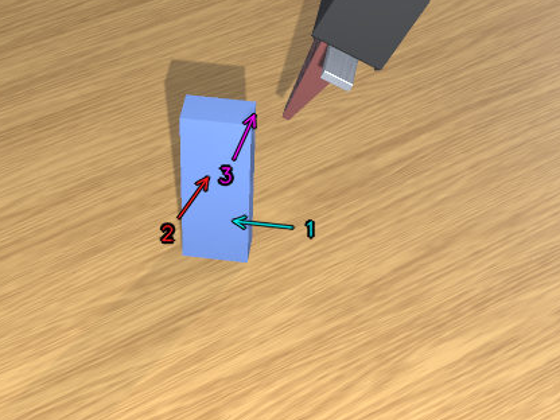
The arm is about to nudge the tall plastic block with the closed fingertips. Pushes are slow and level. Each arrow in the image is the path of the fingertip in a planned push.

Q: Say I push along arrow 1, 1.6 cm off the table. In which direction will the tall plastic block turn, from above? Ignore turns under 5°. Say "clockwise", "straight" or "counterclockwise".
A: counterclockwise
